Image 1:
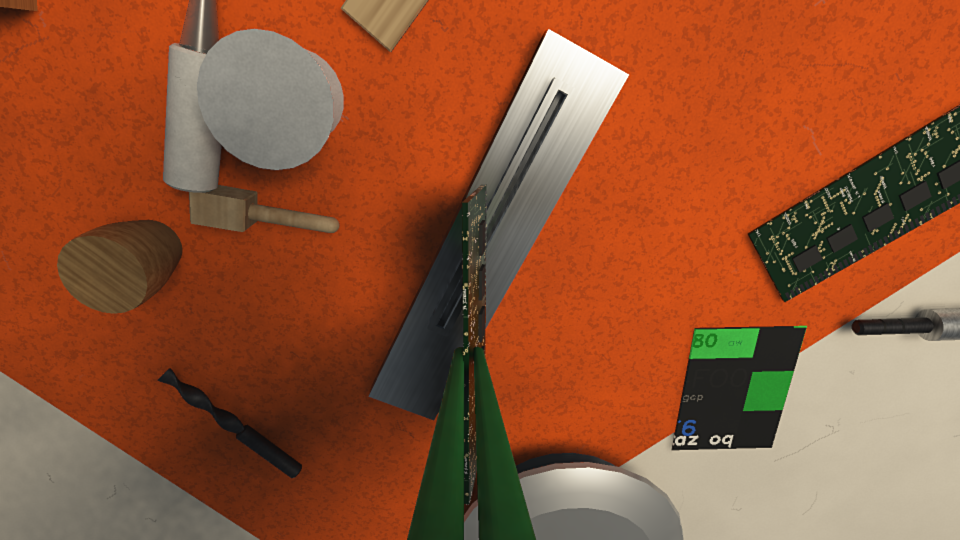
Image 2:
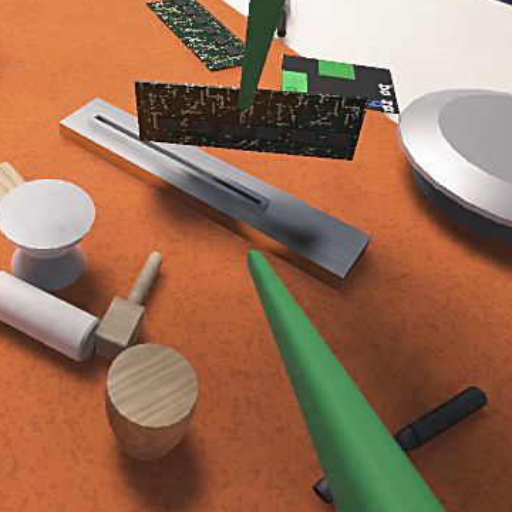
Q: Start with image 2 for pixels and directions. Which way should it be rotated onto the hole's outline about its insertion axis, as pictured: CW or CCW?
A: CW
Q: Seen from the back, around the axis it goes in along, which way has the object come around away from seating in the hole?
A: Counterclockwise
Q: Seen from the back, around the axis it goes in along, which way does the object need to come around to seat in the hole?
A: Clockwise
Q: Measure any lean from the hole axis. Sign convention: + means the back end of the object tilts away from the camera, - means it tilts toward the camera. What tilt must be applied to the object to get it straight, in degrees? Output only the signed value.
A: +10
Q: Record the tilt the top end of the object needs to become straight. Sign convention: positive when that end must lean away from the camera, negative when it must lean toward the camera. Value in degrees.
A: 10°
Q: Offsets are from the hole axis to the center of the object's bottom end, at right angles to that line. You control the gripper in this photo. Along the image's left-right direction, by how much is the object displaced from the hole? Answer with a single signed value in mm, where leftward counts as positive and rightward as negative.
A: -30.7 mm
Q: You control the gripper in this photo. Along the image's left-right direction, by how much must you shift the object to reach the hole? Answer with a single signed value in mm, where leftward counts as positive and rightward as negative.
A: +30.7 mm
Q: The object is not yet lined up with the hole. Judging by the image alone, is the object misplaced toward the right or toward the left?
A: Toward the right
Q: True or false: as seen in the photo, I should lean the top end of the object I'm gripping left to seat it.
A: False
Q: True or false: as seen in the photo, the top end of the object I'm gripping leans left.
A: True
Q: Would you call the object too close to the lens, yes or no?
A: Yes
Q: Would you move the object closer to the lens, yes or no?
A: No
